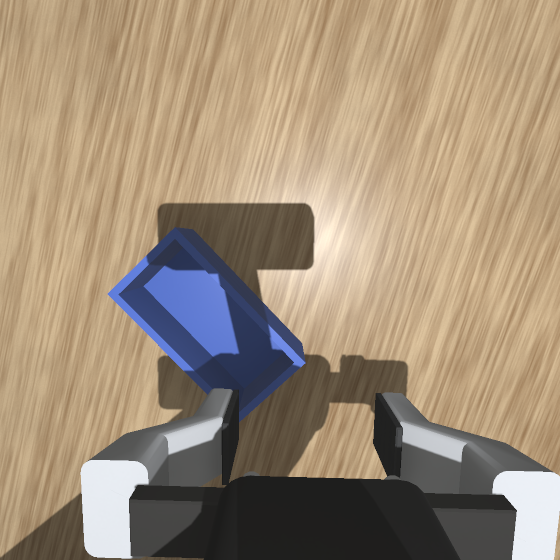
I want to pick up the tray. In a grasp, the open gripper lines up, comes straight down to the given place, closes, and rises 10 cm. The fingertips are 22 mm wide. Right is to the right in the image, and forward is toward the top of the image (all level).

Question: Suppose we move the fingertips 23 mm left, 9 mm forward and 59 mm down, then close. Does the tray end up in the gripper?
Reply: No.

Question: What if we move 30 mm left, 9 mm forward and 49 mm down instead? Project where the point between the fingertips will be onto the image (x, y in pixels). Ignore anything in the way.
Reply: [246, 355]

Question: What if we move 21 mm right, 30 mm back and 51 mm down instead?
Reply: [337, 421]

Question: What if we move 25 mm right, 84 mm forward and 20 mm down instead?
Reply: [363, 210]

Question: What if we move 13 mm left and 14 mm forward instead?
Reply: [273, 384]

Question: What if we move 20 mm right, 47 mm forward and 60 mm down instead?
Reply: [335, 284]

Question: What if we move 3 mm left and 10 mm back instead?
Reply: [299, 440]
